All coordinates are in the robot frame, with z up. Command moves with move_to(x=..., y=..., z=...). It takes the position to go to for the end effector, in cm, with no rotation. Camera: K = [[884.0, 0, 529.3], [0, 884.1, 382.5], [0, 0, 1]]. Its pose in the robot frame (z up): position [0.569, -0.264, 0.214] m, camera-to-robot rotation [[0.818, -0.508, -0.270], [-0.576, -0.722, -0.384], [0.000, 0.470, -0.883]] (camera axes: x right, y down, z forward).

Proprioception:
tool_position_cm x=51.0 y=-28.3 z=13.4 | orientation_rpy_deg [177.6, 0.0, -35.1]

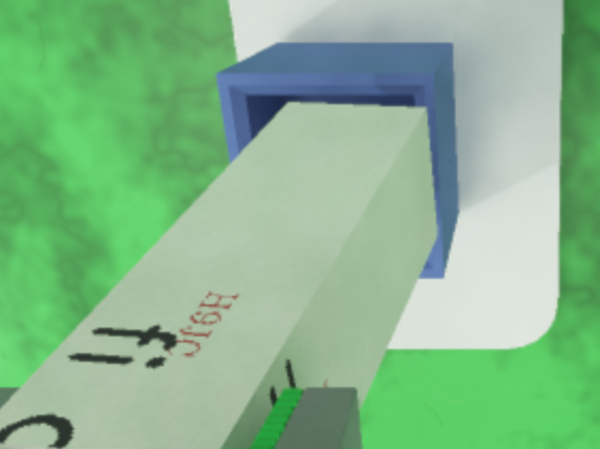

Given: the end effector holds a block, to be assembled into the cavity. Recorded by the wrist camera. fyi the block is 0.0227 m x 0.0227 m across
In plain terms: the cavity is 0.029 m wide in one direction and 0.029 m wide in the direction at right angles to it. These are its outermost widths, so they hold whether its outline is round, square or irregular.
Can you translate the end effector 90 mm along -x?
move_to(x=42.0, y=-28.3, z=13.4)
